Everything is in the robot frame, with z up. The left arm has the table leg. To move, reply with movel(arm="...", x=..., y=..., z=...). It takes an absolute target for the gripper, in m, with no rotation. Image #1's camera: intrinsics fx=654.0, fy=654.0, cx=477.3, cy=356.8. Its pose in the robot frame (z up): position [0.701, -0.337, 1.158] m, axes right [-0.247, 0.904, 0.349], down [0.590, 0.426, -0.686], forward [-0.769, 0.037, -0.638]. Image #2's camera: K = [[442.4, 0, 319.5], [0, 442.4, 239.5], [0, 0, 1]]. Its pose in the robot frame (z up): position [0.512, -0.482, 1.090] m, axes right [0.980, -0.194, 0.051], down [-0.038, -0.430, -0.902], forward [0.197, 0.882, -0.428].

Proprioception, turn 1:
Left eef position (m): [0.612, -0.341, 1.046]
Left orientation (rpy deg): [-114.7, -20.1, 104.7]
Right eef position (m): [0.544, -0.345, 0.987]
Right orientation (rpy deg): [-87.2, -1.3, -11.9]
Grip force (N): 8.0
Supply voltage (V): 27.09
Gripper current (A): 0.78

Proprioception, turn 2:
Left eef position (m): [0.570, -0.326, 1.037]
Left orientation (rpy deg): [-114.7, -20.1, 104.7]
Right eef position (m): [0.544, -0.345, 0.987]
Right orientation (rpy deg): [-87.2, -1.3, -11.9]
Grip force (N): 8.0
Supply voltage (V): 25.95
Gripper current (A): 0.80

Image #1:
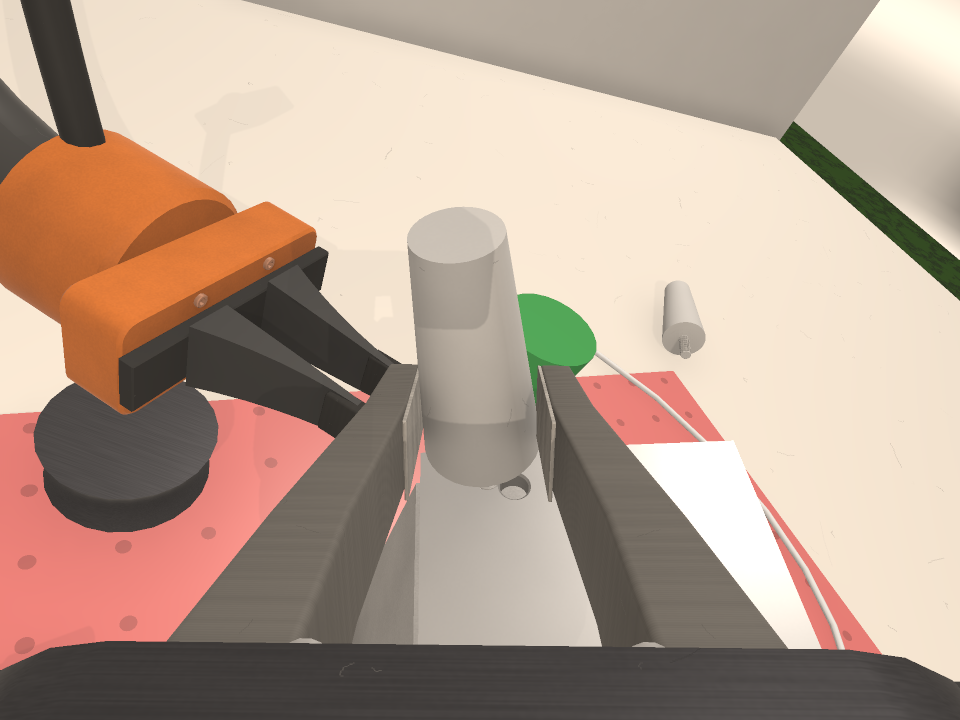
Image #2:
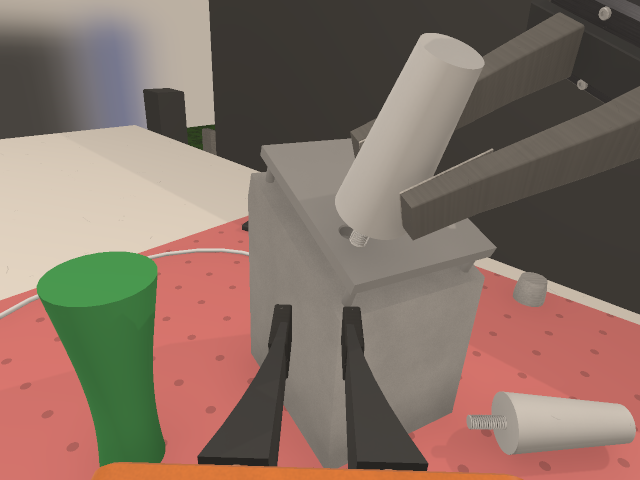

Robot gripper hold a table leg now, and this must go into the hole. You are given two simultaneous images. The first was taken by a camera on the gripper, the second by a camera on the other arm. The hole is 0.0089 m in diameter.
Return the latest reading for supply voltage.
25.95 V
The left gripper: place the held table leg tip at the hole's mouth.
movel(arm="left", x=0.568, y=-0.318, z=1.038)
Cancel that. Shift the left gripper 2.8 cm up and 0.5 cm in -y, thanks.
movel(arm="left", x=0.570, y=-0.331, z=1.065)
